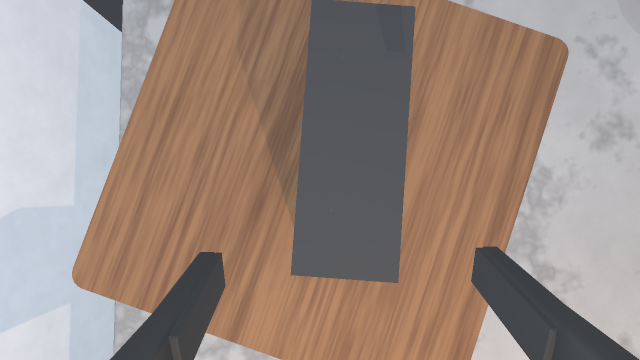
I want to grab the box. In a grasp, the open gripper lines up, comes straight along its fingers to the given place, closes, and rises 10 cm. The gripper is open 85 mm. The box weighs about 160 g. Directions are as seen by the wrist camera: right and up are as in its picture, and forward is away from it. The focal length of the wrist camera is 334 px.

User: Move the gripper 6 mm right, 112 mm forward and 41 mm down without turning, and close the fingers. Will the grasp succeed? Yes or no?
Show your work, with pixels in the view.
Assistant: Open fingertips: (281, 286) and (406, 283)
Their height above the table: 23 mm
Way in: clear.
Between the pads: nothing. They close 12 mm to the side of it.
Answer: No
